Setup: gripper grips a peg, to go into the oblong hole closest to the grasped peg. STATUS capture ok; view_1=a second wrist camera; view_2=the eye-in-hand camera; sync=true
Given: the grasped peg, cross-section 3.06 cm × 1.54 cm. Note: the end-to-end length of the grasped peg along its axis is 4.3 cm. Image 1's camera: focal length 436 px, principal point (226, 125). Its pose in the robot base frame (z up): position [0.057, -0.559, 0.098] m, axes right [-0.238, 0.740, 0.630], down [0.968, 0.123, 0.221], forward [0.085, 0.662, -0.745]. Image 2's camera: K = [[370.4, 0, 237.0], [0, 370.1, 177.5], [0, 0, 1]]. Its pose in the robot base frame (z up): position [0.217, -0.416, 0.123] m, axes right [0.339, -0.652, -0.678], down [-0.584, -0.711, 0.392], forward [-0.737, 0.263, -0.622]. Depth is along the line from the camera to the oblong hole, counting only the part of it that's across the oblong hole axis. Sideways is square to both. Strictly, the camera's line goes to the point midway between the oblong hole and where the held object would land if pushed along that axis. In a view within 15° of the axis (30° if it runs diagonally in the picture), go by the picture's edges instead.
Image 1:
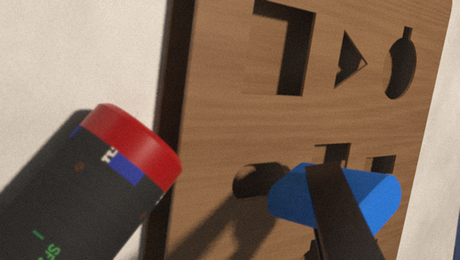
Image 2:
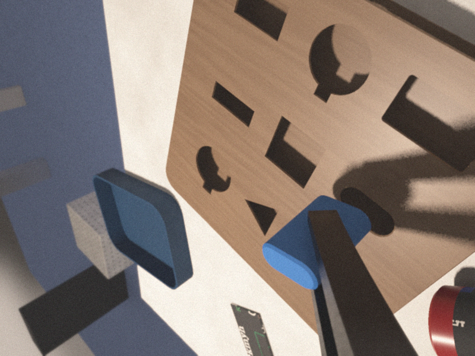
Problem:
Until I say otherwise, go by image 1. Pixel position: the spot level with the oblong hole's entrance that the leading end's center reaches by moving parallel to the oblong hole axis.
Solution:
(270, 180)
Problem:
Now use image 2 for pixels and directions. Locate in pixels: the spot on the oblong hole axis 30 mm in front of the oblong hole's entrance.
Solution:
(334, 241)
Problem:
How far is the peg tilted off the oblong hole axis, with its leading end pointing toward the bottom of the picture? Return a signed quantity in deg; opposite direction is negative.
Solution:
-1
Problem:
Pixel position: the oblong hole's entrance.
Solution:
(365, 211)
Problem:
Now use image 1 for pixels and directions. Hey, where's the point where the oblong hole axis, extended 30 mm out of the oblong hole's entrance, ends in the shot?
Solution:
(314, 205)
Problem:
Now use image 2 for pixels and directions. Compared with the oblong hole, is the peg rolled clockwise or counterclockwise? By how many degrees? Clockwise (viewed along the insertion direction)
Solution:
counterclockwise, 25°
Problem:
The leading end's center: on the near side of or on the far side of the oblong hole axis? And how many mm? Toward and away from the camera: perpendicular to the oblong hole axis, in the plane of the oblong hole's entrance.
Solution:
far side, 0.5 mm
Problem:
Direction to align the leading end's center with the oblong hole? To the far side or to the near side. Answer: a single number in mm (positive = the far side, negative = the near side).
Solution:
-0.5
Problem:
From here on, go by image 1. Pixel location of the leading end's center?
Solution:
(289, 188)
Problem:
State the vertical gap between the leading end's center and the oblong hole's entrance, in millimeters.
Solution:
11.4 mm
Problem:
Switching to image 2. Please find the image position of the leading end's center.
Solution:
(343, 212)
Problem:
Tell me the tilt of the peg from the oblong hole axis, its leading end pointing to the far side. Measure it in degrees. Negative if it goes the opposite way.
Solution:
-10
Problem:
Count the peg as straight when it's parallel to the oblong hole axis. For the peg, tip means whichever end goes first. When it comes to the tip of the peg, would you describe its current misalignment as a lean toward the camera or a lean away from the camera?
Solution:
Toward
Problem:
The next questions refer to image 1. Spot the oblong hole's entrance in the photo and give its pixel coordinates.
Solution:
(260, 181)
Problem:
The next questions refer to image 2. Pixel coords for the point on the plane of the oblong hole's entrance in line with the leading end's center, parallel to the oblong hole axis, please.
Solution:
(354, 202)
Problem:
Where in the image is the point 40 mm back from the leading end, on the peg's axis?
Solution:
(290, 263)
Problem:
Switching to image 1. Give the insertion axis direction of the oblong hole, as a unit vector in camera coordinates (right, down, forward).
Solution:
[-0.63, -0.22, 0.74]
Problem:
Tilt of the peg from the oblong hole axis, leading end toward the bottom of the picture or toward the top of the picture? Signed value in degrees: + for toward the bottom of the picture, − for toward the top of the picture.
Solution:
9
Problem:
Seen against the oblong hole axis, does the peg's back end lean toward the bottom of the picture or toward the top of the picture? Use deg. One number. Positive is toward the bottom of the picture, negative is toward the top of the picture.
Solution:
-9
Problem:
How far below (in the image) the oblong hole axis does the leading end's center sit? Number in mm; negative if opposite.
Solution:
-2.2
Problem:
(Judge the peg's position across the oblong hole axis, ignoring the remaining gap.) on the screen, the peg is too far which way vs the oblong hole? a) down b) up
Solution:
b
